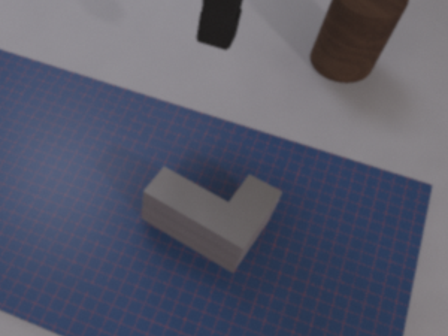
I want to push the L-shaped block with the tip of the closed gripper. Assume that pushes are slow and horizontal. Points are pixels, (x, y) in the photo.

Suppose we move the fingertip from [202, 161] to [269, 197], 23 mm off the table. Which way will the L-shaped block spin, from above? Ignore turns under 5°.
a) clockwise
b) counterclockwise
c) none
a
